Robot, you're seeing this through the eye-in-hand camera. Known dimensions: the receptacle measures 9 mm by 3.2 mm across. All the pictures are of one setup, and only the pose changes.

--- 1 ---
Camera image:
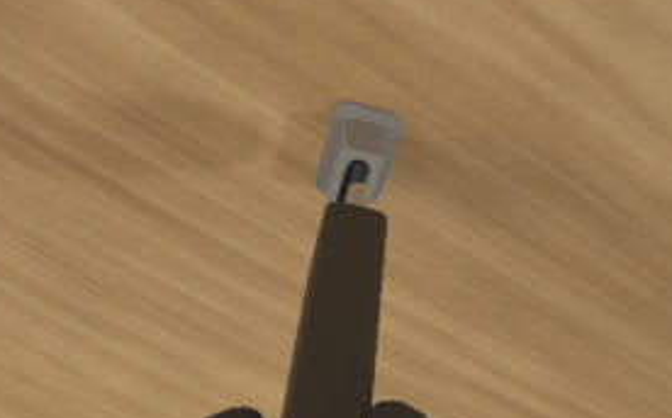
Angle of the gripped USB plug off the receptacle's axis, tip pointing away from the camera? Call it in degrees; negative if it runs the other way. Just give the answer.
0

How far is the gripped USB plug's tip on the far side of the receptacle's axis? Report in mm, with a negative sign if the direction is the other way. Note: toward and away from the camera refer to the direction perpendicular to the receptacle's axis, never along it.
-2

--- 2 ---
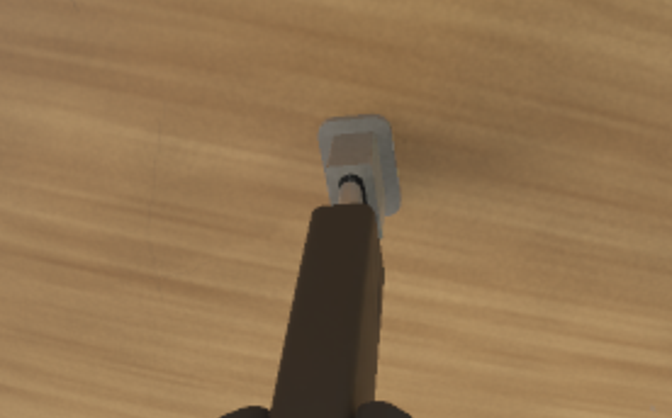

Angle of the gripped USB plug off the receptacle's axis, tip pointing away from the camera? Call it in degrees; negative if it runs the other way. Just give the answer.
0

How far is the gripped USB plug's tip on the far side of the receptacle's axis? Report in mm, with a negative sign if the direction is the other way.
0

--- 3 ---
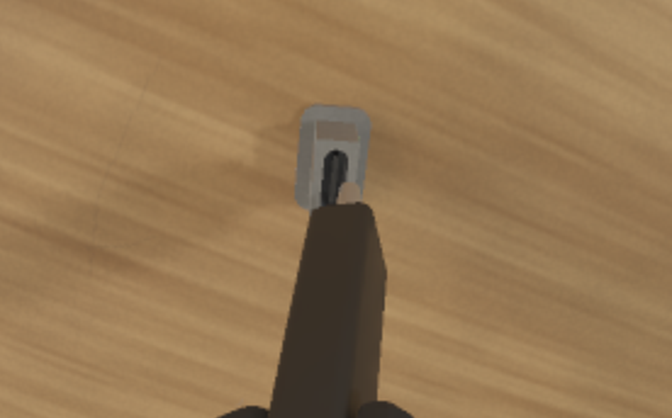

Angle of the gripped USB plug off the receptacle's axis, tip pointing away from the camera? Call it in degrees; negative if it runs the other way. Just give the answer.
-10

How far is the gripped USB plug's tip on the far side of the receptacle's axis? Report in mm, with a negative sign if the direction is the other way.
1

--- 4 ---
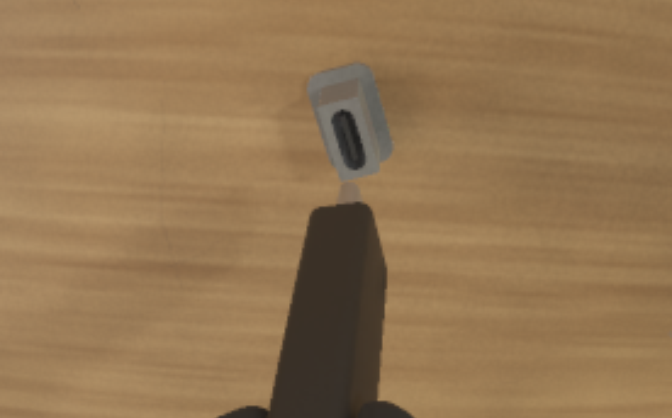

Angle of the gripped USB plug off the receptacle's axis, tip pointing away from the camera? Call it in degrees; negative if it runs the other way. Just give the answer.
-7

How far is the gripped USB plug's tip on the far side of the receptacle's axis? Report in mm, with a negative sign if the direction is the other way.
4

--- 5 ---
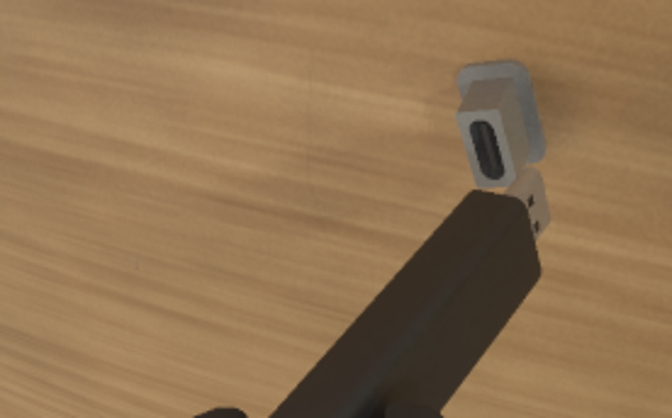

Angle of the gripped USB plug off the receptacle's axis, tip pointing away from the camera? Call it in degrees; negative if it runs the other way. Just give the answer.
-9

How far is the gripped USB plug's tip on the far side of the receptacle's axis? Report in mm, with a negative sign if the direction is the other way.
-3

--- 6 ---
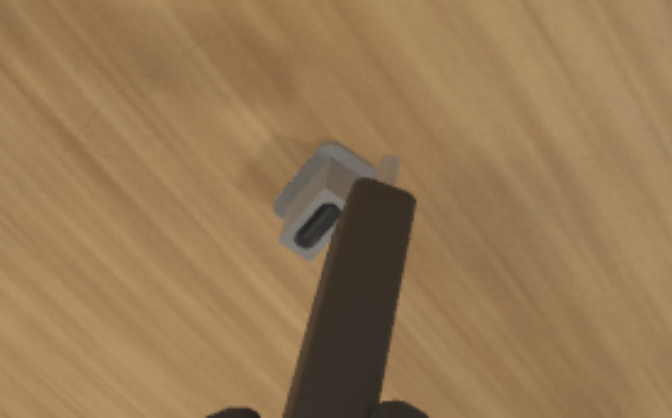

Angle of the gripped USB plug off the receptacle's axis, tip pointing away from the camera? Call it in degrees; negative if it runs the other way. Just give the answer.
-8

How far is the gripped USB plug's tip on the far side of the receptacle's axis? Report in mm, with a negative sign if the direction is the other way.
-13
